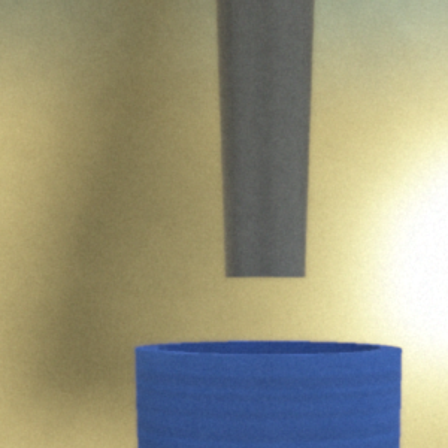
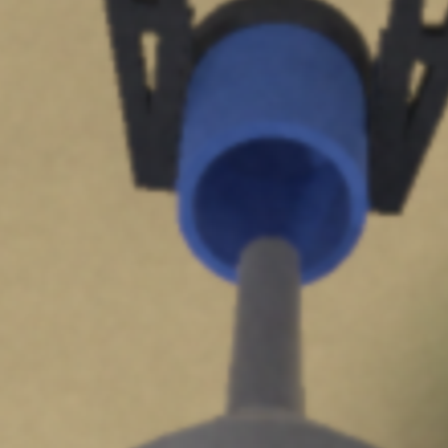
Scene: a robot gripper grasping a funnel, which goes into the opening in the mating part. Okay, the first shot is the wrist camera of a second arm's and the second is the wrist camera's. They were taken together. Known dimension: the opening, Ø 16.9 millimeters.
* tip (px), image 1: (265, 277)
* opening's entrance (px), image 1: (268, 347)
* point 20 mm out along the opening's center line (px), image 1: (268, 63)
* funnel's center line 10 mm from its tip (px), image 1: (265, 141)
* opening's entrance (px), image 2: (271, 209)
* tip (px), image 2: (269, 263)
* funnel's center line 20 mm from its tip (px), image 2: (266, 375)
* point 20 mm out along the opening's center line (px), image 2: (268, 316)
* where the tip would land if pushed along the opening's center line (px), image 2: (270, 237)
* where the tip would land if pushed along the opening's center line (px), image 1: (265, 344)

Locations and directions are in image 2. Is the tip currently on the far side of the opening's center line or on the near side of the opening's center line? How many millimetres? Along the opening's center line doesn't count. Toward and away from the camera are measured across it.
3 mm to the far side
